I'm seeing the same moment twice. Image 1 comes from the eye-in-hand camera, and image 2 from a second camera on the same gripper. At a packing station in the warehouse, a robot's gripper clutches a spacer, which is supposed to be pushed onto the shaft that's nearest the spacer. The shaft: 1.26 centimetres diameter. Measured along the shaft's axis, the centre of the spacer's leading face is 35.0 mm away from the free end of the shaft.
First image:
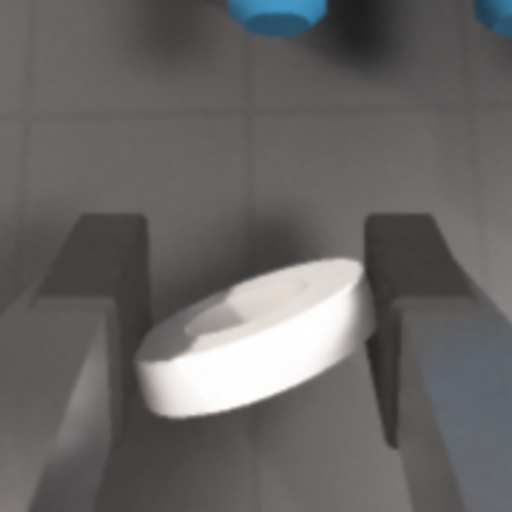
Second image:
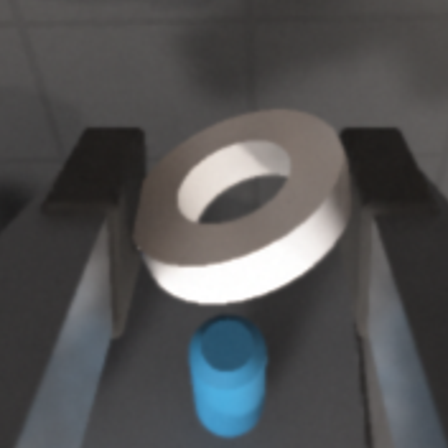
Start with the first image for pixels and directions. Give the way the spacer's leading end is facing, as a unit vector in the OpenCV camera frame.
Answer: [-0.34, -0.94, -0.01]
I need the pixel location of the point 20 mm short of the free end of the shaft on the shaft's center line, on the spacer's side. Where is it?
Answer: [277, 178]
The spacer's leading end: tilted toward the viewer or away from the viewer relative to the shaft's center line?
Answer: Toward
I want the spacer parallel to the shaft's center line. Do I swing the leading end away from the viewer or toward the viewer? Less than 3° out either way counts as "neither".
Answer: Away
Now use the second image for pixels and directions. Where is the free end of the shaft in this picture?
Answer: [227, 345]
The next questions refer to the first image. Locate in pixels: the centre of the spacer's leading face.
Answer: [246, 306]
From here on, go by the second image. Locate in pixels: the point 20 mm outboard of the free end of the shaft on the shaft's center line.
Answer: [224, 285]
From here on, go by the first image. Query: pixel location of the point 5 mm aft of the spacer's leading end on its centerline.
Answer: [261, 345]
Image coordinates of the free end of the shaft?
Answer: [277, 24]
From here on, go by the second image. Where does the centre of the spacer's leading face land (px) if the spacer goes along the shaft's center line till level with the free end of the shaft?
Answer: [250, 330]
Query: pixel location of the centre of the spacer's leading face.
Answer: [249, 214]
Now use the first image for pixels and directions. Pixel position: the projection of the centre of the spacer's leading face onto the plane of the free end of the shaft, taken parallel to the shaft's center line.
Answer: [248, 31]
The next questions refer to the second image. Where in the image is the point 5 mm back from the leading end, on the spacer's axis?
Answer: [236, 186]
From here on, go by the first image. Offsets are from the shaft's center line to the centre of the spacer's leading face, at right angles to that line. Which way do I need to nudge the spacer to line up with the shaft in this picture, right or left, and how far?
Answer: Right, 3.7 mm
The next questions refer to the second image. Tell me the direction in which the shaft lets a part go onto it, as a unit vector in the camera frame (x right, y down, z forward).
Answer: [0.00, 0.71, 0.70]
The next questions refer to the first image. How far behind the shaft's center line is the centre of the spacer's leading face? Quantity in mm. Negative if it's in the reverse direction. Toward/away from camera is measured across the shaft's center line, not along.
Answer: 2.5
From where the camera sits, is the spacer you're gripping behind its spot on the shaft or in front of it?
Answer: Behind
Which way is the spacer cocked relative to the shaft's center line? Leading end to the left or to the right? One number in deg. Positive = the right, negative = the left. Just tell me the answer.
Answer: -20.2
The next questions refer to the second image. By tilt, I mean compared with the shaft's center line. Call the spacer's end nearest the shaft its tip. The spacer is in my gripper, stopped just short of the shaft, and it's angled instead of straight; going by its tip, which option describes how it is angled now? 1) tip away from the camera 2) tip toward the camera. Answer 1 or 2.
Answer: 2
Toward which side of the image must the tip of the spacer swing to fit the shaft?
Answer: Left
